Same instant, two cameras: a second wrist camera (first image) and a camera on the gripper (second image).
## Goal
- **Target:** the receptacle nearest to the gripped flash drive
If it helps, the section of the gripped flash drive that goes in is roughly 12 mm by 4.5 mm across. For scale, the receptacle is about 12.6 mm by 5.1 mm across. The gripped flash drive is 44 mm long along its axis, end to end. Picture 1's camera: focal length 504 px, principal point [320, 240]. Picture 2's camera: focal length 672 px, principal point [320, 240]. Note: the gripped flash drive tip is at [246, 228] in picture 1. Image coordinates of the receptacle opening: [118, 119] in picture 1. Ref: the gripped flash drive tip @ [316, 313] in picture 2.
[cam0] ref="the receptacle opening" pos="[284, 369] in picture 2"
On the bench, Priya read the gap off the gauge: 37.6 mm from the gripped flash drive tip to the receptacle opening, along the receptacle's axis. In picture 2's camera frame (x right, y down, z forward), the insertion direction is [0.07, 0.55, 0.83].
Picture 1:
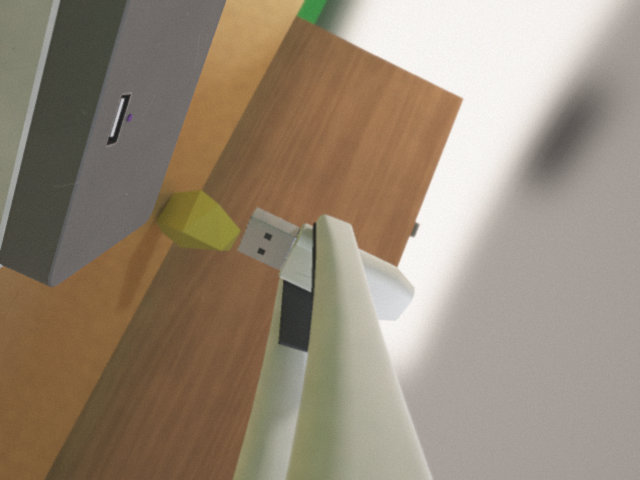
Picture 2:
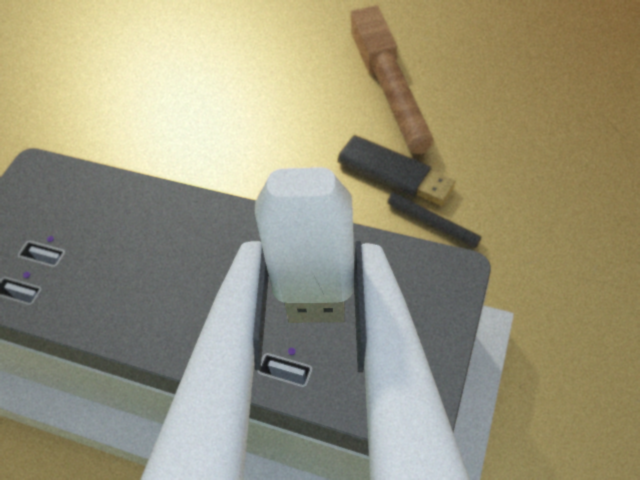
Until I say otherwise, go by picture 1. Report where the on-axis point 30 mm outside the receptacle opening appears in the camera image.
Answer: [235, 174]
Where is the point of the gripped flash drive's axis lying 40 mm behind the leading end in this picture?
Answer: [390, 297]
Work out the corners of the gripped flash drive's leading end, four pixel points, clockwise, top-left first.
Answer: [256, 206], [242, 240], [236, 250], [250, 216]
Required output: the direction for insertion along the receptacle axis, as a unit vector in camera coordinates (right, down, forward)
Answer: [-0.90, -0.42, -0.05]
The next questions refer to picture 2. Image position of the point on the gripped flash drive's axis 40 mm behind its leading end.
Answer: [302, 197]
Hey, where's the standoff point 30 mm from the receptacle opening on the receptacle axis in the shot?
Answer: [270, 316]
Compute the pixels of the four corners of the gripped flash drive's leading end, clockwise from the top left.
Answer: [288, 304], [345, 303], [345, 322], [288, 323]
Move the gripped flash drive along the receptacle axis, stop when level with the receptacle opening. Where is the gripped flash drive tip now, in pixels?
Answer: [327, 381]
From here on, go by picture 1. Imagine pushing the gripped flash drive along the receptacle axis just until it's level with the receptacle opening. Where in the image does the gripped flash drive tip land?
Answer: [105, 163]
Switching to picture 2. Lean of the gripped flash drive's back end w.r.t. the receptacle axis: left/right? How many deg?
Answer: right, 1°
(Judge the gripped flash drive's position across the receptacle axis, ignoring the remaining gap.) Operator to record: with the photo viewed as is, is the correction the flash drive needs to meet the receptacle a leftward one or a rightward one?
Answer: Leftward
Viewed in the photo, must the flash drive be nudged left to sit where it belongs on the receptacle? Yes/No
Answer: Yes
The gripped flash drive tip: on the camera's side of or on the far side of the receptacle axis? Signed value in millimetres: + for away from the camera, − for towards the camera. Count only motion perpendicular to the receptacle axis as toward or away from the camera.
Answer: -6
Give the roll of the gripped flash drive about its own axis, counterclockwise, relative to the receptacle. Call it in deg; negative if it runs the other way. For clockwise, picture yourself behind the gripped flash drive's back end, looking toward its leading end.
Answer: 18
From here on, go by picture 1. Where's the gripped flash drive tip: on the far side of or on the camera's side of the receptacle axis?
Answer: far side
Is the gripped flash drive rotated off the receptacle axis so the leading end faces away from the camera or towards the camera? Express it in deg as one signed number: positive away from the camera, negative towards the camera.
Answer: -1
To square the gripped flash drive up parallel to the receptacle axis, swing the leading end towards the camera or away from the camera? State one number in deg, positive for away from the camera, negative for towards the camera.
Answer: 1
